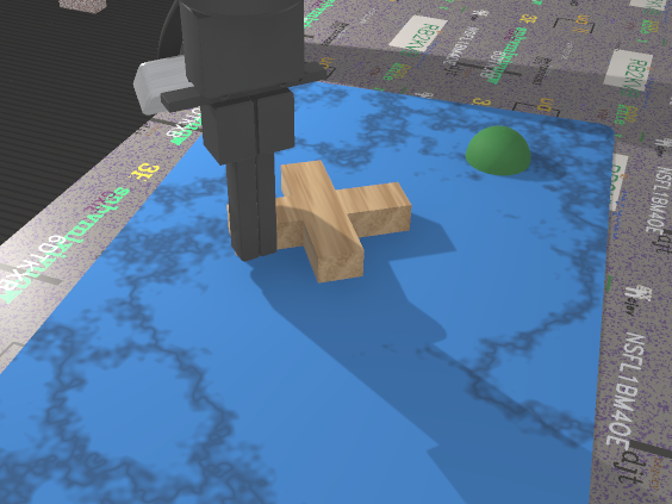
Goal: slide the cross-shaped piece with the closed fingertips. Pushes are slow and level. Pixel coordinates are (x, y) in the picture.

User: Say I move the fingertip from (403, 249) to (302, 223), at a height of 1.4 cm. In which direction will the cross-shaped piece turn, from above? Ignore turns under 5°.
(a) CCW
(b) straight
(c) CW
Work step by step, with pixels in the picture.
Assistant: In the picture, it goes mostly left.
The center of mass is at (319, 217).
The push's line passes below the center of mass.
Pushing left, below the center of mass, turns it clockwise.
Answer: c
